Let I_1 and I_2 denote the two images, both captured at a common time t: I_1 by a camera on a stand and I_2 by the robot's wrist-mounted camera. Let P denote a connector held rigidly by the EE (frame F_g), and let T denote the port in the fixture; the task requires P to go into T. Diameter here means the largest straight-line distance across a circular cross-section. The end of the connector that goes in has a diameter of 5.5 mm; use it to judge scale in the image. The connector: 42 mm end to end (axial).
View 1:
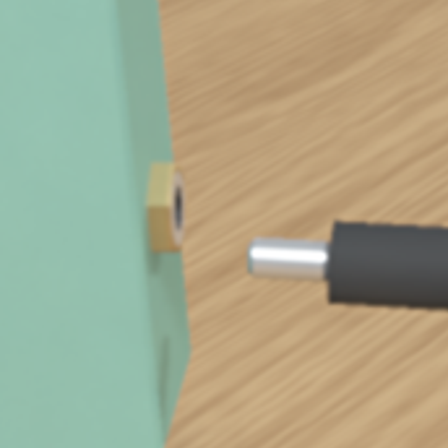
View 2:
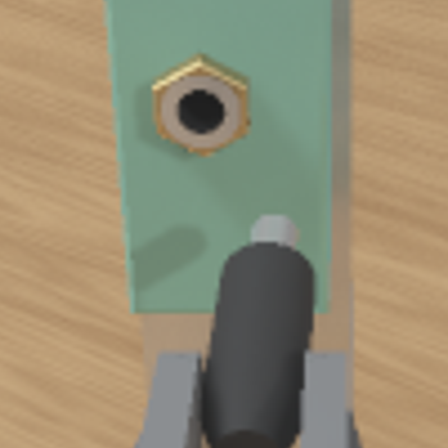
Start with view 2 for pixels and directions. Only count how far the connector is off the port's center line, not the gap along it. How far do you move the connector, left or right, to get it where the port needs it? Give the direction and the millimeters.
10.7 mm left

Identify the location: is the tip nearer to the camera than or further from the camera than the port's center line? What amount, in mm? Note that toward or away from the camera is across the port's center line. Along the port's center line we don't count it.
Further, 10.6 mm

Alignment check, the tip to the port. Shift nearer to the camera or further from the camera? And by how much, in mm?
Nearer, 10.6 mm

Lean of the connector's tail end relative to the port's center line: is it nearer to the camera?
No

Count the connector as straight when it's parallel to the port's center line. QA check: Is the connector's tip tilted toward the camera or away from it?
The tip is tilted 4° toward the camera.

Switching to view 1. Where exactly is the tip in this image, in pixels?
(249, 257)

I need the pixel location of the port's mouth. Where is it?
(178, 208)

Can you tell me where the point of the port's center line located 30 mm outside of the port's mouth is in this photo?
(418, 205)

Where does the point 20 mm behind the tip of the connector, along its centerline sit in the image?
(400, 266)

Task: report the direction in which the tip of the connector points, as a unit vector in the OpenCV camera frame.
[-0.97, -0.07, 0.25]

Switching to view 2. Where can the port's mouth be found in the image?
(200, 112)

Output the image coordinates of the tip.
(275, 229)

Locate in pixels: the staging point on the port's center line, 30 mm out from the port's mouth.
(177, 237)

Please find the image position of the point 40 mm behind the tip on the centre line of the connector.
(248, 444)

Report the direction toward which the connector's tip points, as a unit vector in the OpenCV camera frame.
[0.03, -0.59, 0.81]

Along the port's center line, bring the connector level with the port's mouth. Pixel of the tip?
(277, 200)

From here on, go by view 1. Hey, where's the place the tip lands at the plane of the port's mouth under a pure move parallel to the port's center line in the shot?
(196, 257)
